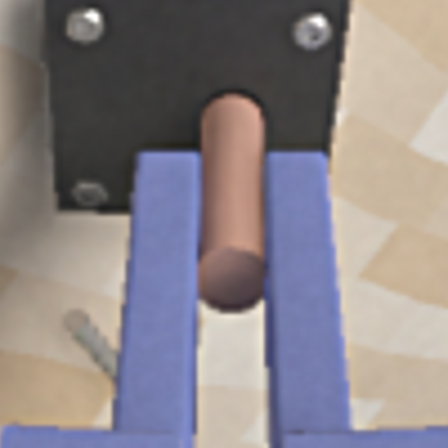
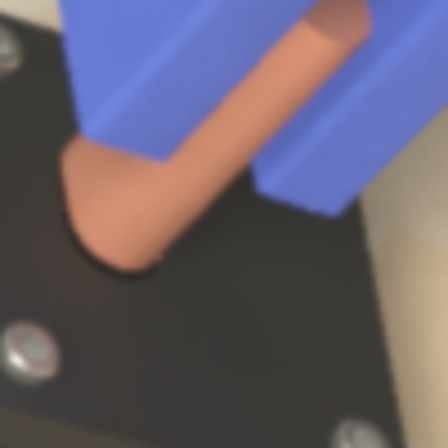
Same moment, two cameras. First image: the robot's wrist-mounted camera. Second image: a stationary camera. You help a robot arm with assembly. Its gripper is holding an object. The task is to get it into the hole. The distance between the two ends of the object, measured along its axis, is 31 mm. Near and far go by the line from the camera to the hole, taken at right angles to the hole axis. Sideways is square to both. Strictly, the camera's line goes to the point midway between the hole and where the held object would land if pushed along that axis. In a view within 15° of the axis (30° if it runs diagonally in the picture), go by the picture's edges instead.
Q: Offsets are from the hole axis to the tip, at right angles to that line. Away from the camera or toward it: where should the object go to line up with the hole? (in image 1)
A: Toward it
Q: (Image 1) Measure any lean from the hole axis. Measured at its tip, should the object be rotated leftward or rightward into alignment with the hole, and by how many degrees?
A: Leftward, 2.6°
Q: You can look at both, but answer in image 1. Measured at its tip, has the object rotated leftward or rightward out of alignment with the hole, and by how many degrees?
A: Rightward, 2.6°
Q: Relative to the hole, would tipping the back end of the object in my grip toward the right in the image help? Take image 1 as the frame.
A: Yes
